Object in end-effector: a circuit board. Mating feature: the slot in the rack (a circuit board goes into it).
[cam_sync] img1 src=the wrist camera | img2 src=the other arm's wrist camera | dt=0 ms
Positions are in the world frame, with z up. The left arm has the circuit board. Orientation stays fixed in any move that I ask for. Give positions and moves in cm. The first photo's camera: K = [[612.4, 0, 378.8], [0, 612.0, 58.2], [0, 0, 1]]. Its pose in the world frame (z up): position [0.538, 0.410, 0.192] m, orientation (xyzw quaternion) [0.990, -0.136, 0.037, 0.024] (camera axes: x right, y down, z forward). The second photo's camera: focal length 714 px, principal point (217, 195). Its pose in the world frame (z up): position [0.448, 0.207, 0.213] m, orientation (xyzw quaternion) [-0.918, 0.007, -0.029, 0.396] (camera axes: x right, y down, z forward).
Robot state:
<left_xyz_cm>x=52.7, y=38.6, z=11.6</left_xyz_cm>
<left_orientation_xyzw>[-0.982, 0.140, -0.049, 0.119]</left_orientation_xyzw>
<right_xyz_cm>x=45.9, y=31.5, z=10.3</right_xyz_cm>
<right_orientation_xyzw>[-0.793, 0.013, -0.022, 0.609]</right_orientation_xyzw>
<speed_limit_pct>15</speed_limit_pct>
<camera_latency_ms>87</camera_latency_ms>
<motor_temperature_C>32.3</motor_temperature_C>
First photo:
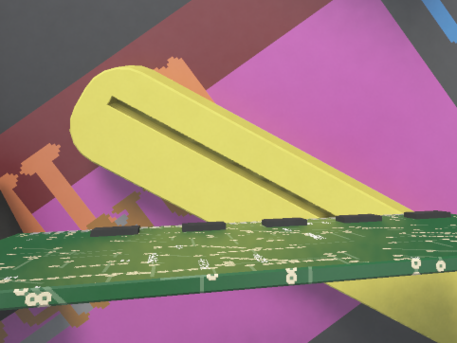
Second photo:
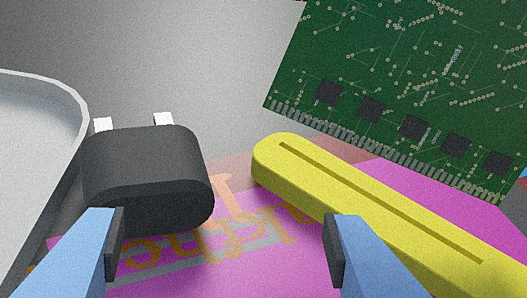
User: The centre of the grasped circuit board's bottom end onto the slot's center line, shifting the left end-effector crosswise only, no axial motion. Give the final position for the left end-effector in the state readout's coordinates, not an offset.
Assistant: x=52.9, y=38.8, z=11.6
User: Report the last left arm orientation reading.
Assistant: [-0.982, 0.140, -0.049, 0.119]
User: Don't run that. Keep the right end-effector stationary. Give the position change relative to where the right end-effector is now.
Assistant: x=0.0, y=0.0, z=0.0
